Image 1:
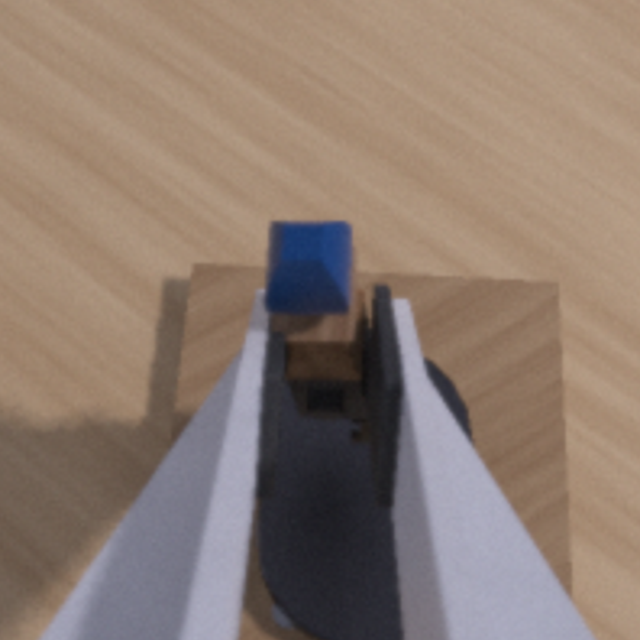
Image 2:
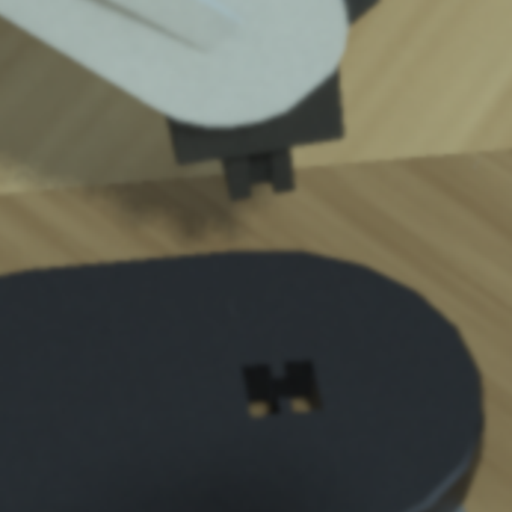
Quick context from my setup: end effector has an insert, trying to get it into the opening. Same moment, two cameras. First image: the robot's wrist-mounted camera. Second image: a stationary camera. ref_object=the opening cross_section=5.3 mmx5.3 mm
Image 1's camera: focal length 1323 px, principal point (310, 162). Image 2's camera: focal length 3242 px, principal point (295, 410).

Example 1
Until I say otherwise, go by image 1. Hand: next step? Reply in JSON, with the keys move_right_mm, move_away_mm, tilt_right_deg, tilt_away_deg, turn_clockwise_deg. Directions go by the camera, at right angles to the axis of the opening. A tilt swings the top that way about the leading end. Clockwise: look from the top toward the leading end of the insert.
{"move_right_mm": 4.6, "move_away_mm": 1.3, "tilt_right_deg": 5, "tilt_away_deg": 5, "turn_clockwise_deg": 0}
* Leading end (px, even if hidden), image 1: (338, 390)
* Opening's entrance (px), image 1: (367, 427)
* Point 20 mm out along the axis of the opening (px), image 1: (372, 373)
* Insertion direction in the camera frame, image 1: [0.01, 0.54, 0.84]
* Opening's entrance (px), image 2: (281, 387)
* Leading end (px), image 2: (258, 178)
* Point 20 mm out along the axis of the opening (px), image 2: (286, 178)
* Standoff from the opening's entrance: 16.2 mm
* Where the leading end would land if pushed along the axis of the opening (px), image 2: (256, 346)
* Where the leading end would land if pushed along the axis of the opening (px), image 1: (337, 433)

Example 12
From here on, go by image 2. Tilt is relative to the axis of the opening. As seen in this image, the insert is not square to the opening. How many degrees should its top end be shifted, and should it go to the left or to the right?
6 degrees, to the right

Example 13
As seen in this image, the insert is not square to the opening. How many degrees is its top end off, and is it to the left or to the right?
6 degrees, to the left

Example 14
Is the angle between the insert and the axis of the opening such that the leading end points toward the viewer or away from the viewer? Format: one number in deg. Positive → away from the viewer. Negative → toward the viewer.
-4
